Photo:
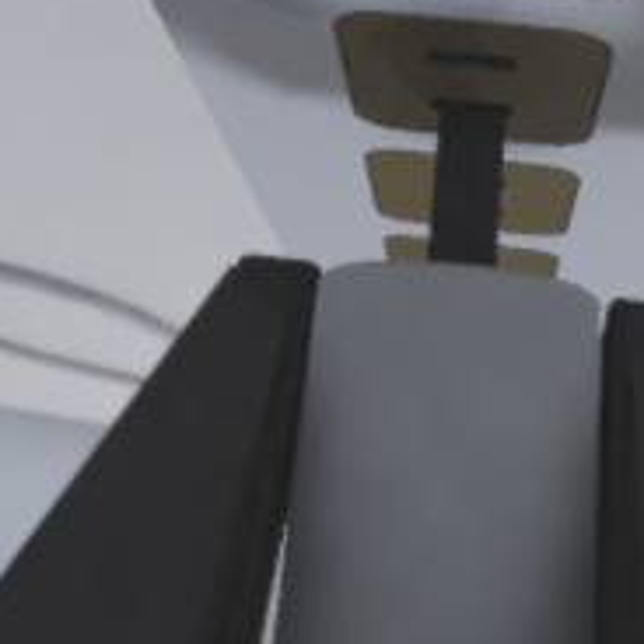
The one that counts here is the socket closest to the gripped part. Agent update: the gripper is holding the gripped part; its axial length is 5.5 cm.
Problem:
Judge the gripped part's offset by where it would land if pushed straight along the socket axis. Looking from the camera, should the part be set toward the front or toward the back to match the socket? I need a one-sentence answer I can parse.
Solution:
It should be set toward the front.
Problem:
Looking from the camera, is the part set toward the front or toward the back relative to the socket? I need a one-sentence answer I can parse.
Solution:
It is set toward the back.
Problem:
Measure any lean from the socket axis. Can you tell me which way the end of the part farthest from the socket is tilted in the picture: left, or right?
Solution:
Right
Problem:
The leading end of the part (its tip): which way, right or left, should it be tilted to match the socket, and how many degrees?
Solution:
Right, 2°
